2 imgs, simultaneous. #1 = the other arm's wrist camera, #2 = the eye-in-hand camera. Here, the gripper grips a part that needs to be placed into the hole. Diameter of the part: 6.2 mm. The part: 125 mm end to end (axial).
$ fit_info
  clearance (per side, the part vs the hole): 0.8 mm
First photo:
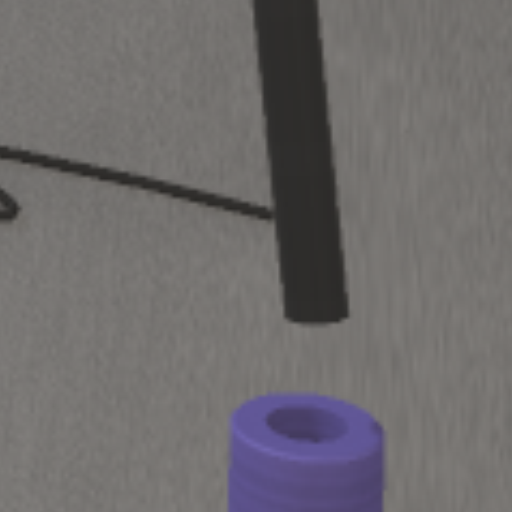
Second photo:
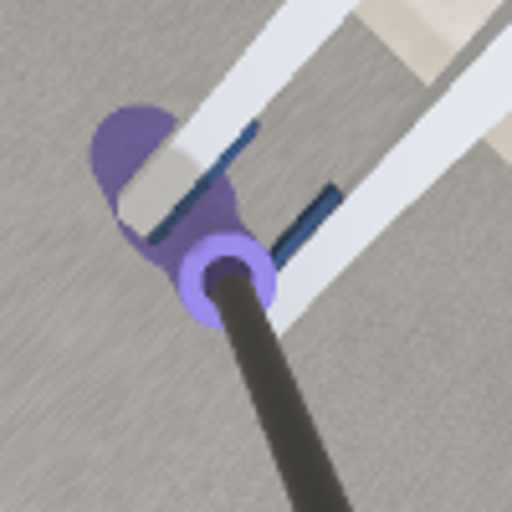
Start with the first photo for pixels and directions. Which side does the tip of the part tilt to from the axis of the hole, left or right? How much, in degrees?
Right, 7°
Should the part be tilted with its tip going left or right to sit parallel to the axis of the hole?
Left
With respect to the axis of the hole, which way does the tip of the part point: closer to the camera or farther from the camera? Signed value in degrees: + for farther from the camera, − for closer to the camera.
-5
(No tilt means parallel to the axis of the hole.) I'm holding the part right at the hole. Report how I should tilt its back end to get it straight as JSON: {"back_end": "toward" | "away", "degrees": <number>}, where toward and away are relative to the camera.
{"back_end": "toward", "degrees": 5}
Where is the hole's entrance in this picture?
(307, 423)
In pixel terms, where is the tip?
(316, 315)
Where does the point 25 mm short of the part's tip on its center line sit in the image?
(290, 58)
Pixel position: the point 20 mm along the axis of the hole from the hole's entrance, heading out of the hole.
(311, 225)
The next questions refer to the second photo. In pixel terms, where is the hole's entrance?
(227, 281)
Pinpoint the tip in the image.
(234, 295)
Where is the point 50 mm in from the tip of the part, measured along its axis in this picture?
(296, 446)
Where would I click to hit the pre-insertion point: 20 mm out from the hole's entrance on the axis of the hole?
(248, 311)
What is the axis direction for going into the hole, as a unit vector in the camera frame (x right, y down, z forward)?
[0.00, -0.02, 1.00]
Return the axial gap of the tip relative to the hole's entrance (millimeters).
11.0 mm
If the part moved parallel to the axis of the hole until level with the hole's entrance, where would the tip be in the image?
(223, 279)
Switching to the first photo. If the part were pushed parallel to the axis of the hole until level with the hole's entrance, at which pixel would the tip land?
(314, 422)
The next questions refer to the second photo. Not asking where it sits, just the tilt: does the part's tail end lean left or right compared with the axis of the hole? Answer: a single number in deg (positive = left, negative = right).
0
